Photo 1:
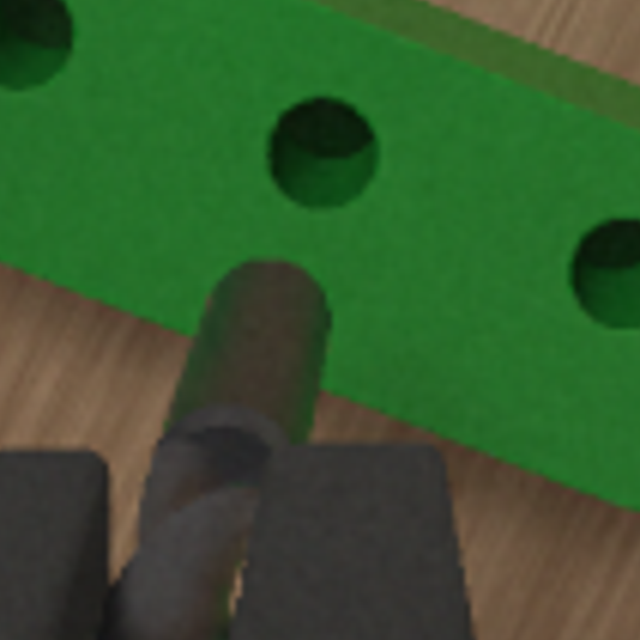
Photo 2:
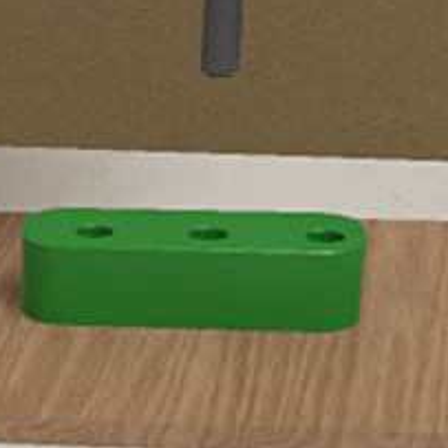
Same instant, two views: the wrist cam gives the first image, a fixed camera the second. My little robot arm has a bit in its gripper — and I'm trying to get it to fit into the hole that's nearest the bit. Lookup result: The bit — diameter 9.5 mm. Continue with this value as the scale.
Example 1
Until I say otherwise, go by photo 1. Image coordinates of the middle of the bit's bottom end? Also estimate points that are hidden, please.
(267, 319)
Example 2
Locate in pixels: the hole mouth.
(321, 155)
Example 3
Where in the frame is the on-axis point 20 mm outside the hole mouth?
(307, 214)
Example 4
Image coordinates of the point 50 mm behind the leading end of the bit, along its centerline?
(196, 586)
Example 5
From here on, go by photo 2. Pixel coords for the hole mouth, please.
(208, 233)
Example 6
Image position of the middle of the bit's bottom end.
(219, 73)
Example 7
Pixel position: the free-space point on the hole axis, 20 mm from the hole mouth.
(212, 157)
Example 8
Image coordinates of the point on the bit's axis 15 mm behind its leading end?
(223, 12)
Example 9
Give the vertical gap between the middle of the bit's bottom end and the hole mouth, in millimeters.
40.5 mm
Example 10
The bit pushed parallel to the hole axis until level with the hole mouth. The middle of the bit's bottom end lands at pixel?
(210, 229)
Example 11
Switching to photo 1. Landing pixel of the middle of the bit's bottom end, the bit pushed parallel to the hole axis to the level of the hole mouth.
(304, 183)
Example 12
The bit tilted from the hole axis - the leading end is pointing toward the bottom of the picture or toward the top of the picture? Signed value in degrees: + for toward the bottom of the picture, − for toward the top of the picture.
0
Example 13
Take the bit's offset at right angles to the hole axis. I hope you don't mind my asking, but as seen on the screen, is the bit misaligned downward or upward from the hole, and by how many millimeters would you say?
Downward, 2.4 mm
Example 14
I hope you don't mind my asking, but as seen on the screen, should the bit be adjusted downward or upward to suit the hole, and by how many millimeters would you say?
Upward, 2.4 mm
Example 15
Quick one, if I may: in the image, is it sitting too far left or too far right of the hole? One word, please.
left
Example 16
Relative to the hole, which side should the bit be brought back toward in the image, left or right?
Right
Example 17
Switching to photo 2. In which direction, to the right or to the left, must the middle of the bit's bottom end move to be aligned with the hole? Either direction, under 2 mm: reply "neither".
neither
